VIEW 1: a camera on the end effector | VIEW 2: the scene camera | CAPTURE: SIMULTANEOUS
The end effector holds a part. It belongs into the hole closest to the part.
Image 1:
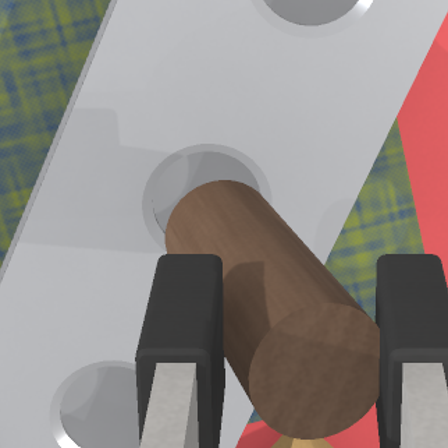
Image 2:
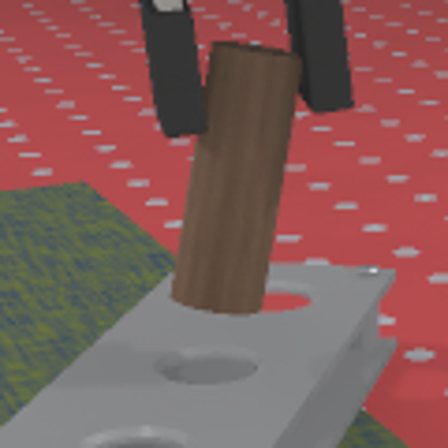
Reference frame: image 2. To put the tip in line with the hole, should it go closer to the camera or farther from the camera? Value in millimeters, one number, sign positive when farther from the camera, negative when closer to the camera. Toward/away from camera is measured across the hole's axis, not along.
0
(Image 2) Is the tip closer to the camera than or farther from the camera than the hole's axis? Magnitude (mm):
0 mm
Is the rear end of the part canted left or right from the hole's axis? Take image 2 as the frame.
right
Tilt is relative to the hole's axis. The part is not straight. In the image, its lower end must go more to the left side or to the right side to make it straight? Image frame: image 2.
right
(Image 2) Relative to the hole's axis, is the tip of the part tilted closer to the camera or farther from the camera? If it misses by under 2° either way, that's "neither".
closer
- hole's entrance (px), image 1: (207, 205)
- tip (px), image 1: (220, 234)
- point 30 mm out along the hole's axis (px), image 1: (215, 286)
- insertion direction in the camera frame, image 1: [-0.11, -0.32, 0.94]
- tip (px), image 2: (216, 302)
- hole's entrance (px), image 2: (210, 364)
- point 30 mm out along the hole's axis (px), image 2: (205, 212)
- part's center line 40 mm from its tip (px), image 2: (250, 96)
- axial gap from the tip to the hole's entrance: 12 mm
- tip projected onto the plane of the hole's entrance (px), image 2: (218, 363)
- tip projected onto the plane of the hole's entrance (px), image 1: (217, 203)
